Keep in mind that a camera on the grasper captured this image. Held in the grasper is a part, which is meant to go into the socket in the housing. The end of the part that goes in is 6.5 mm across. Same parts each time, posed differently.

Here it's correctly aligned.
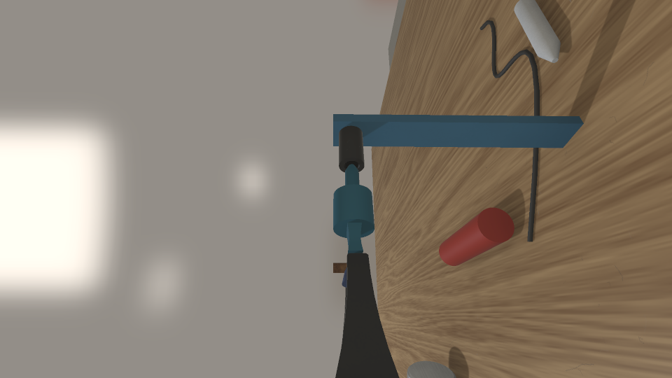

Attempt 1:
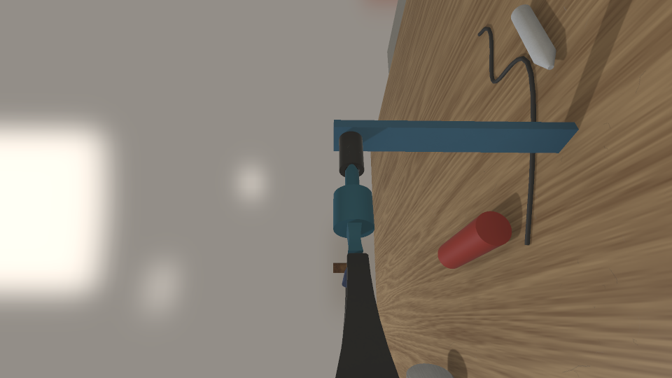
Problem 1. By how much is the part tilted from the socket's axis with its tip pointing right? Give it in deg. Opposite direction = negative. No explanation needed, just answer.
0
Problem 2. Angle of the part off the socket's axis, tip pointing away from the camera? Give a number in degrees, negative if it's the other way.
0
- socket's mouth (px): (351, 170)
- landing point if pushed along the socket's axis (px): (351, 165)
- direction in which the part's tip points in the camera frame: [0.00, -0.82, 0.57]

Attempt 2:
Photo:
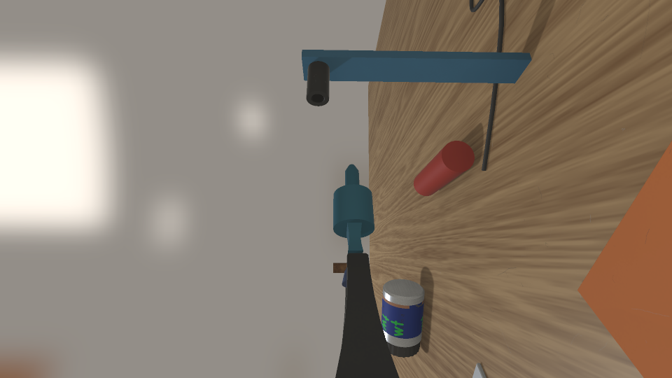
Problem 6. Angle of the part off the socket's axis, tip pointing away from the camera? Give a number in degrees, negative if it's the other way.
10
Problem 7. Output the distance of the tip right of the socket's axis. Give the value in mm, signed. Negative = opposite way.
17.3
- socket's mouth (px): (317, 98)
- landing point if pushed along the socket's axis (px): (350, 96)
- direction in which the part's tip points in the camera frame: [0.00, -0.82, 0.57]

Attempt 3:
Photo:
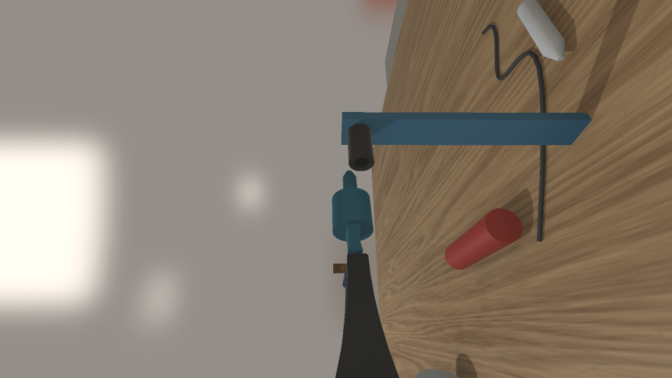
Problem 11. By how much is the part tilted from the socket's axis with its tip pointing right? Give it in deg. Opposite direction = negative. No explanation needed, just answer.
-1
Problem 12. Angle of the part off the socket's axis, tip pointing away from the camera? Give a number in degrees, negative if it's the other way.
3
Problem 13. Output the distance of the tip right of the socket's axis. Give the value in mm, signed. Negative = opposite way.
-6.1
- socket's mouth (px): (361, 162)
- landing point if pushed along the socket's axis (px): (349, 171)
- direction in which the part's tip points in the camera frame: [-0.02, -0.77, 0.63]

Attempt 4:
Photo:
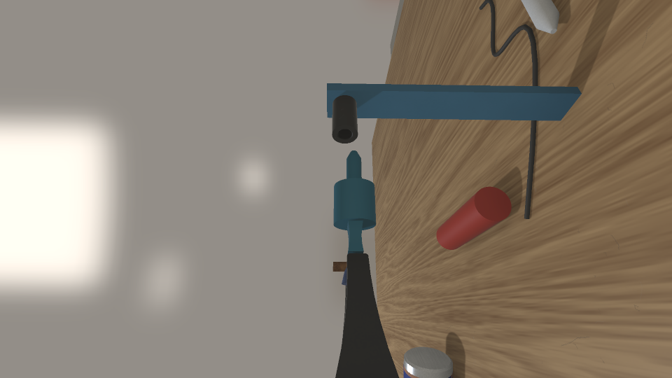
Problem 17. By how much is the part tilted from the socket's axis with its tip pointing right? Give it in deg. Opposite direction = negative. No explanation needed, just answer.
1
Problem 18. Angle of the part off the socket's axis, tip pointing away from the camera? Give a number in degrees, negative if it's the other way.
-11
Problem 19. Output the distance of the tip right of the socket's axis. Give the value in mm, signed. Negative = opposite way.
3.8
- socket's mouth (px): (344, 134)
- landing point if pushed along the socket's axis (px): (353, 133)
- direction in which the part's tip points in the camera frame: [0.01, -0.92, 0.39]

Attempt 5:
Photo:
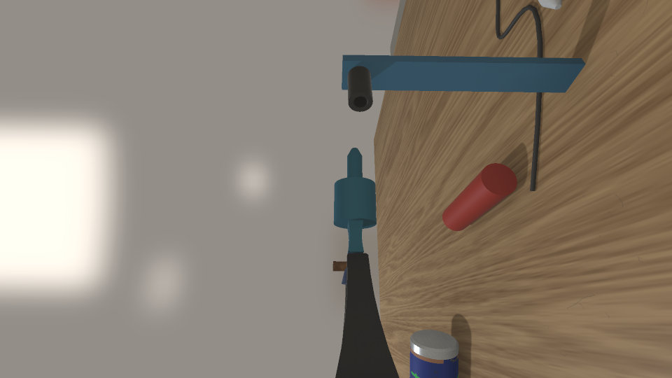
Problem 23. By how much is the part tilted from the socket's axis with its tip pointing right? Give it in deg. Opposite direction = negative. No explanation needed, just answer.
2
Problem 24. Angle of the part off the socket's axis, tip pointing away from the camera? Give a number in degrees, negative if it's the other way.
-14
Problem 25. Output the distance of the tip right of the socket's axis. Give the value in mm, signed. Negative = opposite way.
-3.7
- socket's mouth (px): (360, 102)
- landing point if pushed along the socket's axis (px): (352, 102)
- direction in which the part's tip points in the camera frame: [0.01, -0.94, 0.35]

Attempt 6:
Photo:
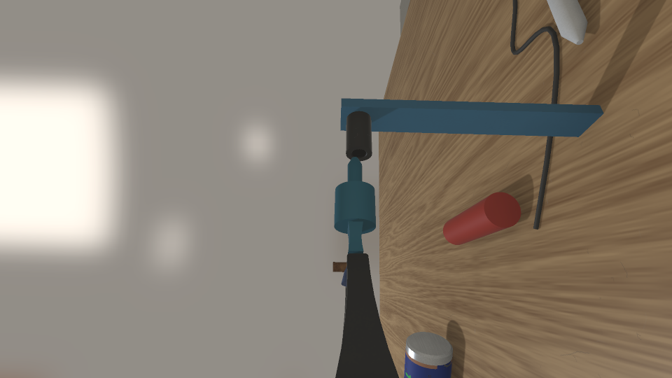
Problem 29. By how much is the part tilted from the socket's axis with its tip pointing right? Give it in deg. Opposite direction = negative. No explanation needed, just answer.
0
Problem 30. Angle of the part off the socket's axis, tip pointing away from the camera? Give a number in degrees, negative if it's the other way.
0
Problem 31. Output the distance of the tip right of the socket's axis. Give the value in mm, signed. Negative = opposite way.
-1.9
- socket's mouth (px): (359, 153)
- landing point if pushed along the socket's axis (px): (354, 153)
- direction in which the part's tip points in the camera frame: [0.03, -0.88, 0.48]
